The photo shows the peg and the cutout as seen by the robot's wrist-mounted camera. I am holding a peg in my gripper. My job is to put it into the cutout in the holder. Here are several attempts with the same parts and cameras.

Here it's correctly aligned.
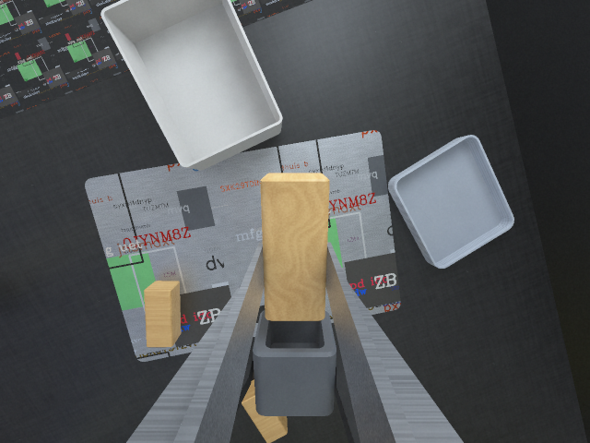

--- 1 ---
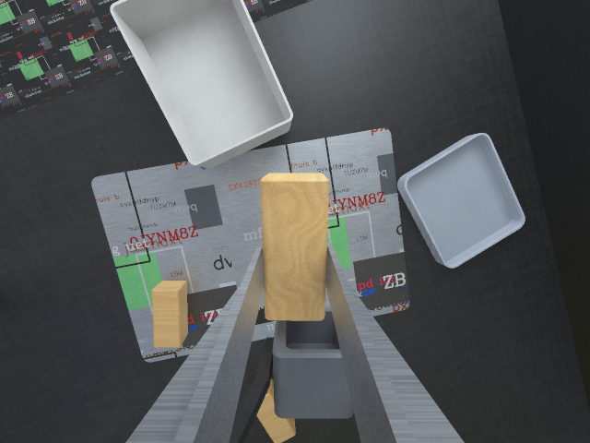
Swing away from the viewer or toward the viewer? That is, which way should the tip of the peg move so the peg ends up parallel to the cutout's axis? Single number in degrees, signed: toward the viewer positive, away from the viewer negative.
0

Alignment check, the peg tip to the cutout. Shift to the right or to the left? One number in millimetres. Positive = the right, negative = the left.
10.9

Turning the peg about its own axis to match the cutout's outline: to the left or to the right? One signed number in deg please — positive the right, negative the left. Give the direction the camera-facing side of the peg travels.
1

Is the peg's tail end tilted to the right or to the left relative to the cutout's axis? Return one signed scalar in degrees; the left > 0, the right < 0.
0

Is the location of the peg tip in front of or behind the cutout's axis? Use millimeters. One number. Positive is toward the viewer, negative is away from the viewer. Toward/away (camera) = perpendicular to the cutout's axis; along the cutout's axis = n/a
-2.7
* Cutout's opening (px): (313,328)

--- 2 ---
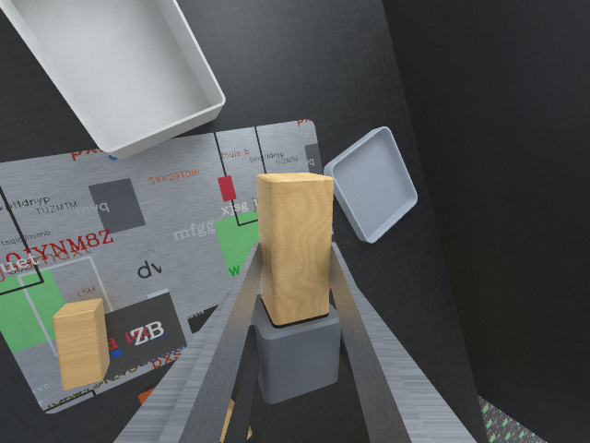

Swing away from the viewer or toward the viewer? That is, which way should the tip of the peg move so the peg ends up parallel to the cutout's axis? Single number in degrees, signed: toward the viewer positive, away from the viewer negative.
0

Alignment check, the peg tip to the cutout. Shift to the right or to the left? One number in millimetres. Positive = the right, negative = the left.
-0.1

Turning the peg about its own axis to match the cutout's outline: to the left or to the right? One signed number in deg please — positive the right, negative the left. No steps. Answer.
0

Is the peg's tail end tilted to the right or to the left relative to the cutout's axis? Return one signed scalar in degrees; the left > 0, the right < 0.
0

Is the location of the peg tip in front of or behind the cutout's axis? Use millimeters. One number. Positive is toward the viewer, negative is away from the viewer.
0.0
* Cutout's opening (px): (293,305)
